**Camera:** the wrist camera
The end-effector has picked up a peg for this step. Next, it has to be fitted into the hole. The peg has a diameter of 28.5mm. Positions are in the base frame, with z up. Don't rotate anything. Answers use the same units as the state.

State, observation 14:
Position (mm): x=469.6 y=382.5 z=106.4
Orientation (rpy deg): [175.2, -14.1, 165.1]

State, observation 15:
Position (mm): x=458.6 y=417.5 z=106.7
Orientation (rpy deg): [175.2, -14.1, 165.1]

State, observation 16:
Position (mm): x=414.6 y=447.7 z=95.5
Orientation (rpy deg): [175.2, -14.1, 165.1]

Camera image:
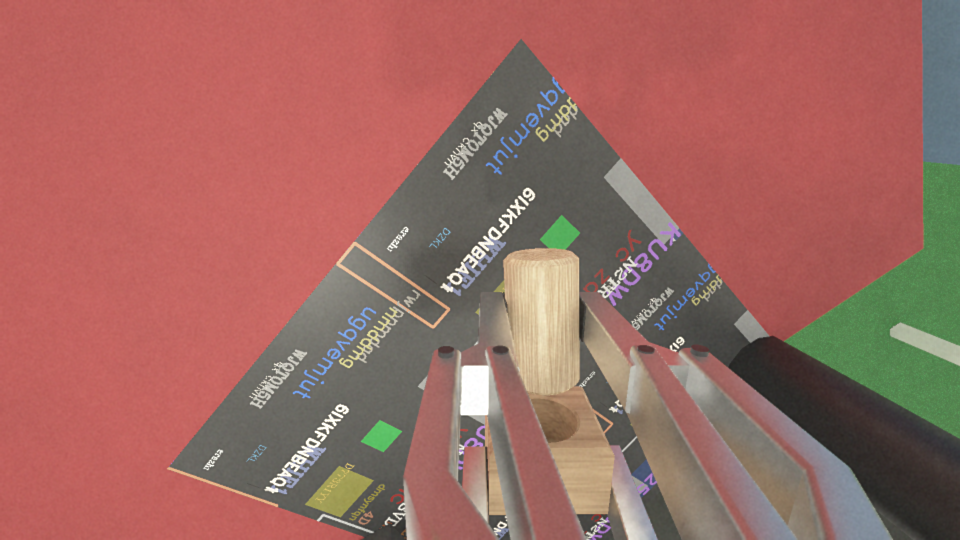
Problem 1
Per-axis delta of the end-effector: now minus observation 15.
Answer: x=-44.0 y=30.2 z=-11.2

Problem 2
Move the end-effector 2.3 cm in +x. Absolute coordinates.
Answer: x=437.6 y=447.7 z=95.5
